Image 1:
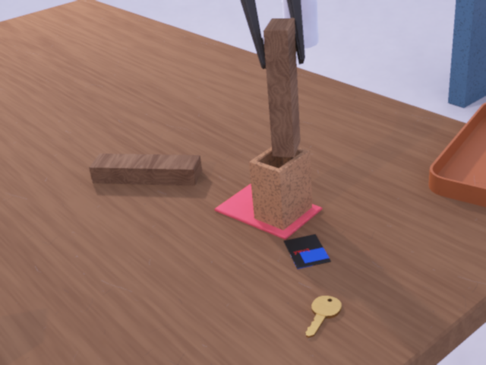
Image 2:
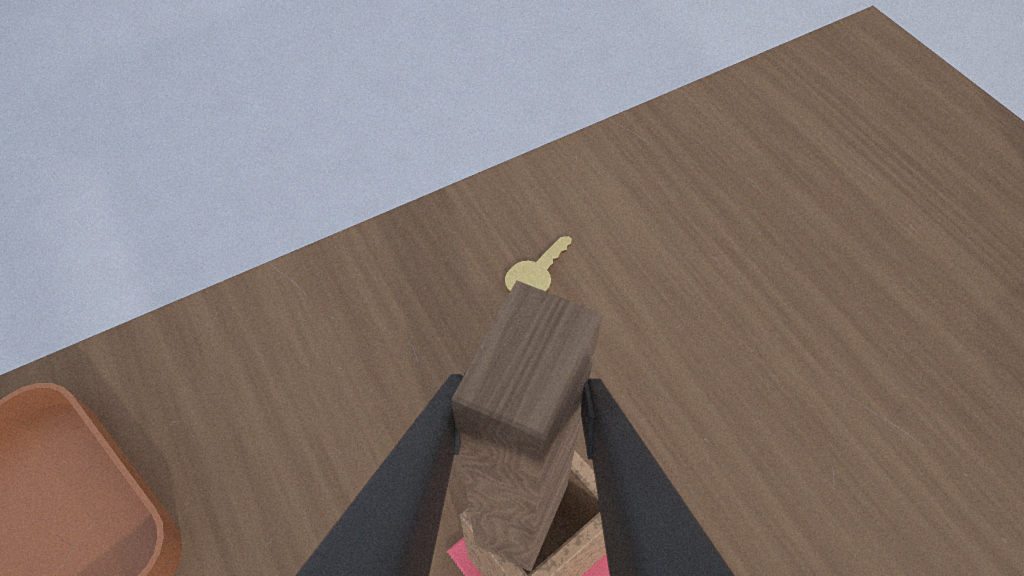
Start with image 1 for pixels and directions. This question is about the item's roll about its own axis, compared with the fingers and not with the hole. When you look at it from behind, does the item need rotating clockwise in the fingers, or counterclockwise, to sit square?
counterclockwise

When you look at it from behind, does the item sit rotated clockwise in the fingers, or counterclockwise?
clockwise

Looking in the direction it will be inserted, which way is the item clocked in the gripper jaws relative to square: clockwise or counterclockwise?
Clockwise

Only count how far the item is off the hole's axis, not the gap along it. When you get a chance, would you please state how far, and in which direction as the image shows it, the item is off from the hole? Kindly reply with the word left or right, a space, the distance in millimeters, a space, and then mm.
right 7.0 mm

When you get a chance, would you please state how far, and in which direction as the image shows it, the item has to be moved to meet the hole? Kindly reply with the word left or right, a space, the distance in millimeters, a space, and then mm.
left 7.0 mm

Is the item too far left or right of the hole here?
right

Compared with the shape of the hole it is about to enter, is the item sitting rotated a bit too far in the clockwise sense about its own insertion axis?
No

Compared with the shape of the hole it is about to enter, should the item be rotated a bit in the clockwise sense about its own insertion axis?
Yes

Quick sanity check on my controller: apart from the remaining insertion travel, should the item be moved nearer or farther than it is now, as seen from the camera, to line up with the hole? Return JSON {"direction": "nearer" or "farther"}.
{"direction": "nearer"}

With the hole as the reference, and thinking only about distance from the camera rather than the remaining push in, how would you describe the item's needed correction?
Closer to the camera

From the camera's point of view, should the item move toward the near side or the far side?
Toward the near side.
